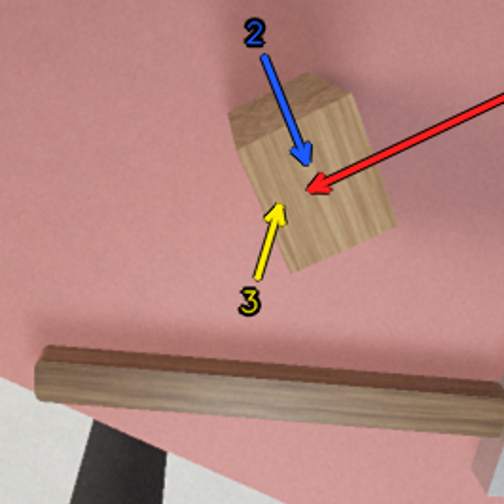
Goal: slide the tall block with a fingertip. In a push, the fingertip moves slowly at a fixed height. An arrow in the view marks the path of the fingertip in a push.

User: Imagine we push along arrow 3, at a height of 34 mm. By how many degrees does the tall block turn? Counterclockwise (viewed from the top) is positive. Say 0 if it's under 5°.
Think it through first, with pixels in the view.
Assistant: The push goes from (257, 277) to (279, 206).
In the view, it goes mostly up.
The center of mass is at (300, 160). Projected to the push's height, it's at (296, 155).
The push's line passes through the center of mass.
Pushing up, through the center of mass, slides it with almost no turn.
Answer: 0
